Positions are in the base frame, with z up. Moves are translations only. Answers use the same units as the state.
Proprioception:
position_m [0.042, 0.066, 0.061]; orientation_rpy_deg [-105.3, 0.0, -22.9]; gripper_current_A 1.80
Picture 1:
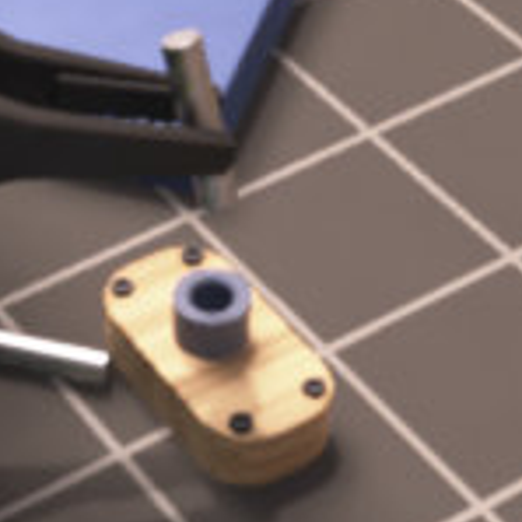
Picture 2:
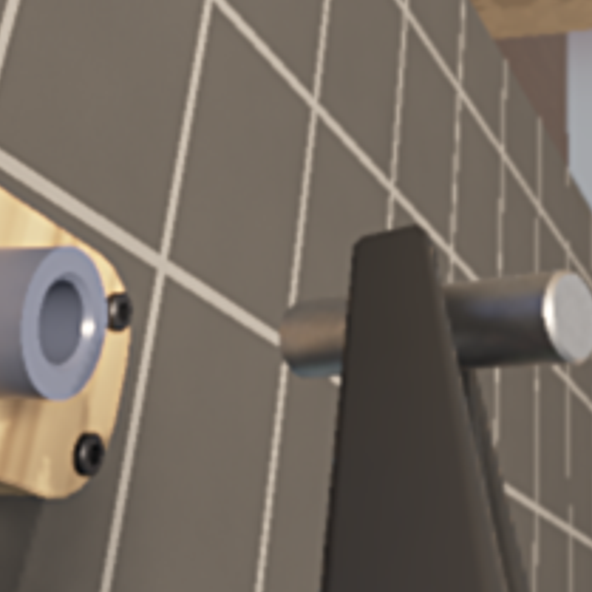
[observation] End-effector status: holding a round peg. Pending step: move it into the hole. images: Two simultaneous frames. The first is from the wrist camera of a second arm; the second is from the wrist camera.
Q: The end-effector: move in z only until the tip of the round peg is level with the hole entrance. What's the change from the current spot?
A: [0.000, 0.000, -0.025]
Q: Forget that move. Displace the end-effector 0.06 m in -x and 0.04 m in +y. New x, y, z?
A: [-0.018, 0.106, 0.061]
